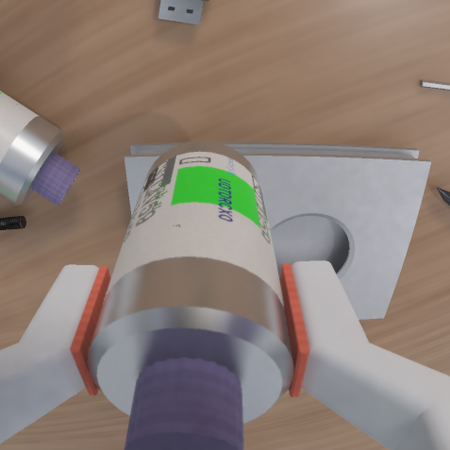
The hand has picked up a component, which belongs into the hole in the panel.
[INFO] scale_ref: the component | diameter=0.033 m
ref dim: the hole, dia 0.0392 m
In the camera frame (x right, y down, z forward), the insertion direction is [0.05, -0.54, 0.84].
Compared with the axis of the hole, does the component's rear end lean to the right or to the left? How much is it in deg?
0°
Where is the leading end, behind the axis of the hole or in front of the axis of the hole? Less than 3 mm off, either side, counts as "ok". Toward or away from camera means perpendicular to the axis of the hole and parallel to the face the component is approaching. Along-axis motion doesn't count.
in front
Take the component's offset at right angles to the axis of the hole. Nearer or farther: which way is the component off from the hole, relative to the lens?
Nearer
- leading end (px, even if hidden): (202, 193)
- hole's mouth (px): (305, 257)
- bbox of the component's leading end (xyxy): [151, 145, 253, 235]
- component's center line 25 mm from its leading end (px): (199, 244)
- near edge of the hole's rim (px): (301, 218)
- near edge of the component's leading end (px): (190, 146)
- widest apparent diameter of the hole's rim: 92 px
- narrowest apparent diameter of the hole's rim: 72 px
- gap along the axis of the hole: 31.7 mm
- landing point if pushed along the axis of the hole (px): (205, 151)
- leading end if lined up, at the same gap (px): (320, 310)
